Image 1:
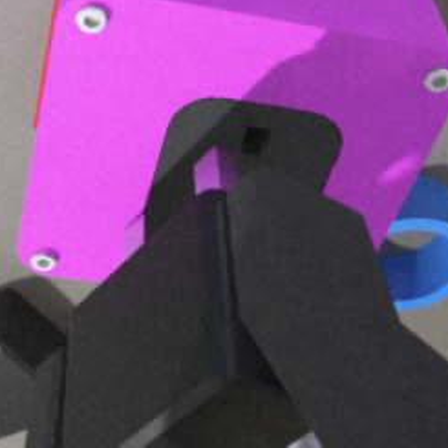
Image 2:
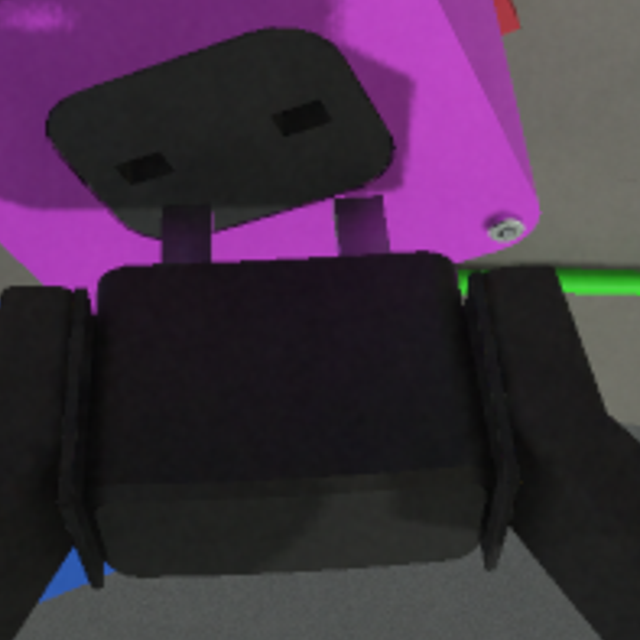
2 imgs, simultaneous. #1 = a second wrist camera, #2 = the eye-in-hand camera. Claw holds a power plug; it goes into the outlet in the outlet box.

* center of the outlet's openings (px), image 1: (239,184)
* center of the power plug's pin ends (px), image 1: (176,192)
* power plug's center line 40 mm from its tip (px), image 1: (189,409)
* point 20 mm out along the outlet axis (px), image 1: (246,272)
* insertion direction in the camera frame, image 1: [-0.05, -0.57, 0.82]
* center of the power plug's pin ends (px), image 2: (272,208)
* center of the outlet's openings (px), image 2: (221,144)
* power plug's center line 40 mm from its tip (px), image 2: (288,475)
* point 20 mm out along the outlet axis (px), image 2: (219,274)
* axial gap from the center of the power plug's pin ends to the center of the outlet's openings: 3 mm
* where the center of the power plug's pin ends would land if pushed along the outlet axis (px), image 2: (272,192)
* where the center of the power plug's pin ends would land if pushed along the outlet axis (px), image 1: (176,181)
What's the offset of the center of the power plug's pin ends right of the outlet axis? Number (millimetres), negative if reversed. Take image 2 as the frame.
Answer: 6
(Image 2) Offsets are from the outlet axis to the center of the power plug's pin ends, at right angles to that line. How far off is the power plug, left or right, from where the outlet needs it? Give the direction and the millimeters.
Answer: 6 mm right
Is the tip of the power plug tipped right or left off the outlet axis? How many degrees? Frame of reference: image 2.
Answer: left, 1.1°
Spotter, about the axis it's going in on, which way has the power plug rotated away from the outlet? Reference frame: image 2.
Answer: Clockwise
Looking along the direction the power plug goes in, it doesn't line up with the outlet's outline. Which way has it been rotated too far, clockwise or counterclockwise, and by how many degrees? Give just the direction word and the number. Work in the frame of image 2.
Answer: clockwise 23.4
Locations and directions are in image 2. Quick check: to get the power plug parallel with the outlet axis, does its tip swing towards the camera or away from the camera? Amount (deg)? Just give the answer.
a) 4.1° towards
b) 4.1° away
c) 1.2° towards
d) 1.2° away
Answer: a
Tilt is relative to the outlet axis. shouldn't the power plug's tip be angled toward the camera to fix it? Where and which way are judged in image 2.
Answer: yes
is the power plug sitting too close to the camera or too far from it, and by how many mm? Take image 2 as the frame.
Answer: too far from the camera, 10 mm
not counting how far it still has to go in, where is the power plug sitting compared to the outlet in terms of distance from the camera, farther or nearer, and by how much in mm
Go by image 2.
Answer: farther, 10 mm
